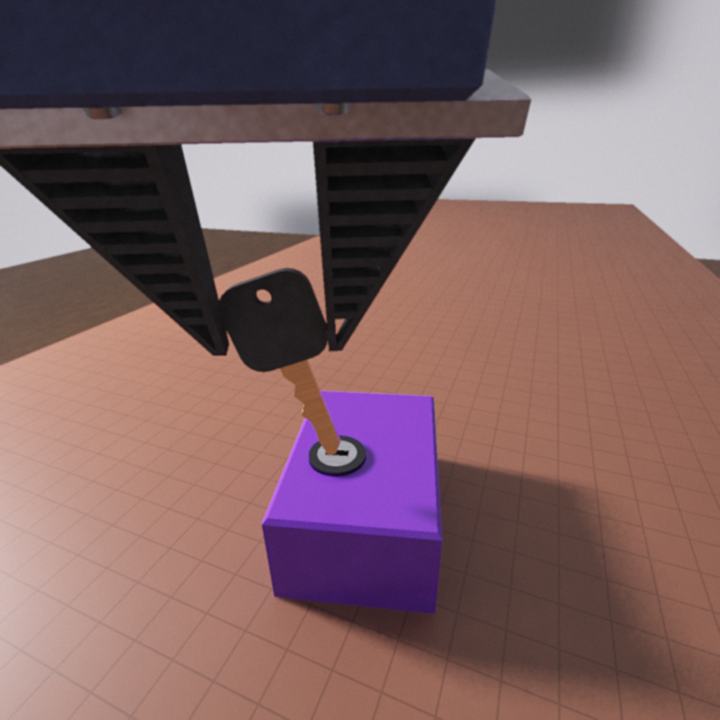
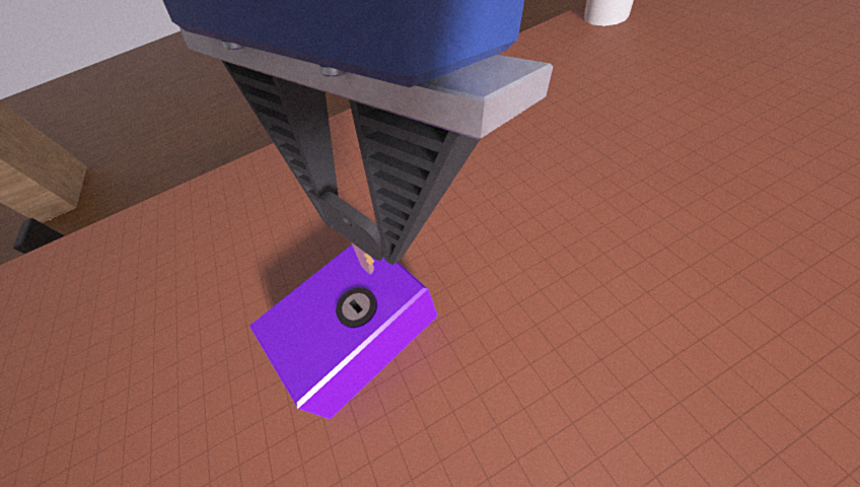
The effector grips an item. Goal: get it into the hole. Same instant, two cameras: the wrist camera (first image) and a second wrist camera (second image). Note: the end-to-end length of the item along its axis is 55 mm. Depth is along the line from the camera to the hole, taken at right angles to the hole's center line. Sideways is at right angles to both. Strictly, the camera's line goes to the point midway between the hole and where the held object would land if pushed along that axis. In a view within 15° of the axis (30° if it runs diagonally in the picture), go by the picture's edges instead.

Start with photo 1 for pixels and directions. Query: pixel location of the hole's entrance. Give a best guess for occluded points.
[337, 452]
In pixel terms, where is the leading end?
[331, 452]
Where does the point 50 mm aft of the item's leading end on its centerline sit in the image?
[264, 297]
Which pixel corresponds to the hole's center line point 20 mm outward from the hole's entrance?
[334, 403]
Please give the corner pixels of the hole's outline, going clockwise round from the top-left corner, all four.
[326, 449], [349, 450], [348, 456], [324, 454]
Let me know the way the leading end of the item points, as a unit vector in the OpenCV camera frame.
[0.31, 0.86, 0.41]
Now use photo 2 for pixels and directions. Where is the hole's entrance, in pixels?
[355, 306]
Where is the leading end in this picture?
[370, 271]
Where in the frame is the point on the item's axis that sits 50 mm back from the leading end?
[350, 218]
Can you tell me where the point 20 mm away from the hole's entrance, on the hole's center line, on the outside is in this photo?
[339, 286]
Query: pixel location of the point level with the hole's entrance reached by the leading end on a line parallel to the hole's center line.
[378, 283]
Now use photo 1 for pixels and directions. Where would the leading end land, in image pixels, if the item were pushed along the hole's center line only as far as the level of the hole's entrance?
[333, 483]
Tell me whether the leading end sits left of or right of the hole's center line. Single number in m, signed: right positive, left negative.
-0.0017
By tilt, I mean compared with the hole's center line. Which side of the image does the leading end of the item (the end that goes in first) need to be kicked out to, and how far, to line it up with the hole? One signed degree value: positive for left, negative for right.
17°
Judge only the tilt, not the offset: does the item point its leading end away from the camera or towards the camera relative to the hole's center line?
Towards
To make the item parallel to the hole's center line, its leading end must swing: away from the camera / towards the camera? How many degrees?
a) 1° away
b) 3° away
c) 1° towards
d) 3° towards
b
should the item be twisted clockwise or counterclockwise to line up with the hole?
clockwise
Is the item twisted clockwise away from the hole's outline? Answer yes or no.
No
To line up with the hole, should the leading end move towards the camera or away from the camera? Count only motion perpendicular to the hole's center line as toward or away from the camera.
Away
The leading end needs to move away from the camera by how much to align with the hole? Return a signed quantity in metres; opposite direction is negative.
+0.0145
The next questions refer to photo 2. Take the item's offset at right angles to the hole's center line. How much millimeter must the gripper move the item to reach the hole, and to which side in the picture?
14.3 mm to the left
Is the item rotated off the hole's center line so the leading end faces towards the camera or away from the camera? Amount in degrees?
Away, 17°
